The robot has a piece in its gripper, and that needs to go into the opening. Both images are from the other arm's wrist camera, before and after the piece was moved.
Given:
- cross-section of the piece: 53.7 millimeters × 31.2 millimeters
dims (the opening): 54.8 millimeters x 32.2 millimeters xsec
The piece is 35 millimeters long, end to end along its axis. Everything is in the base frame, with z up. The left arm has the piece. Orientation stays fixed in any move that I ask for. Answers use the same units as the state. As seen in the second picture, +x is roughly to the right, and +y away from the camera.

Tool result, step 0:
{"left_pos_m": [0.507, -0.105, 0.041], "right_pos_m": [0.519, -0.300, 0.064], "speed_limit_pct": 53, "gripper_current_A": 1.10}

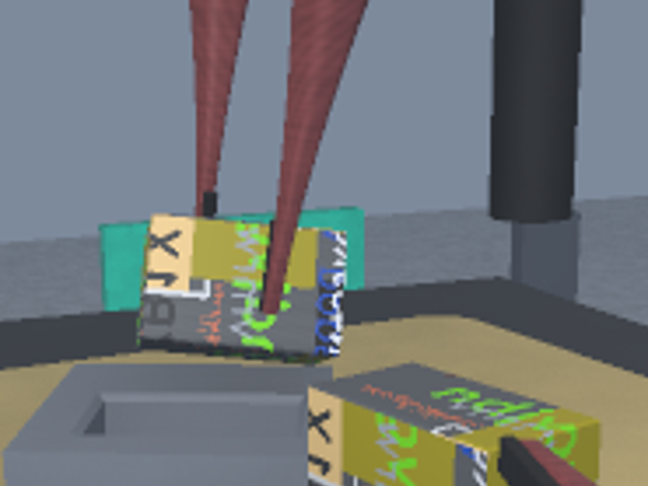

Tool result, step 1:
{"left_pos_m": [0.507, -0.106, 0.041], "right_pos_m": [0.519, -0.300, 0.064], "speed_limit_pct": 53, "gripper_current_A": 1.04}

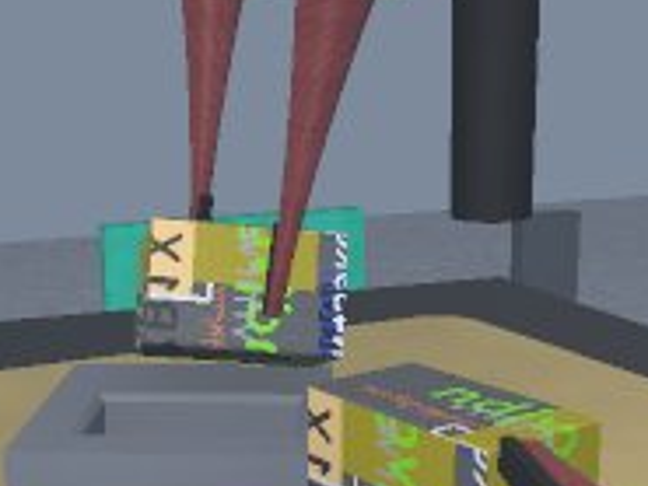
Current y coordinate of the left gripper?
-0.106 m
